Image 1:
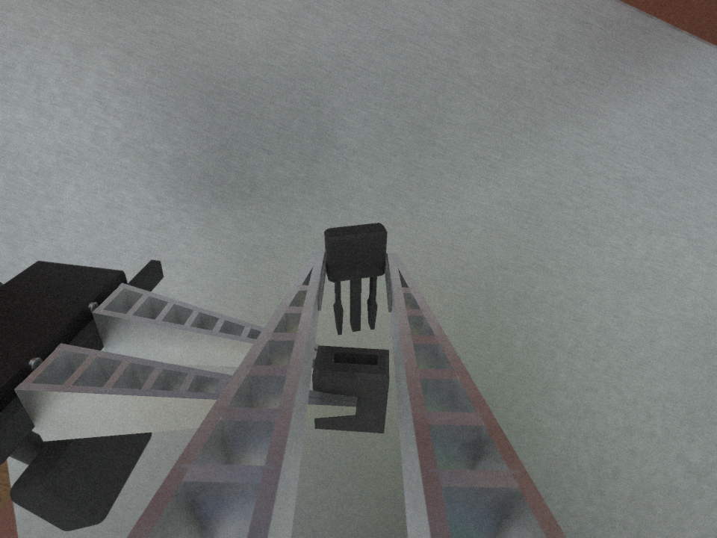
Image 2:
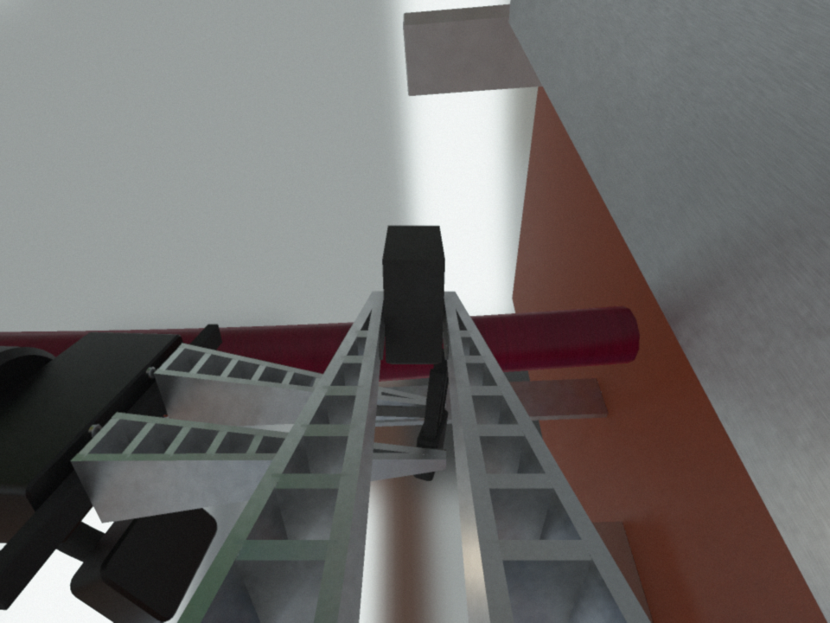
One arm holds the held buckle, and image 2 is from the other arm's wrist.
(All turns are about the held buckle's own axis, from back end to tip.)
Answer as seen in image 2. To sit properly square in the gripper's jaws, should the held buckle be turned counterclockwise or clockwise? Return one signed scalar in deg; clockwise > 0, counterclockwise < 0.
-13
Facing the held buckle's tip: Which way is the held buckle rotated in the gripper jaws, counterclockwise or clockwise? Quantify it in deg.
13° clockwise
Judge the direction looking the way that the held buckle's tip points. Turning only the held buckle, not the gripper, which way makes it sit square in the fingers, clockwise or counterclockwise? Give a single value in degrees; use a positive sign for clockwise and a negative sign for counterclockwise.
13
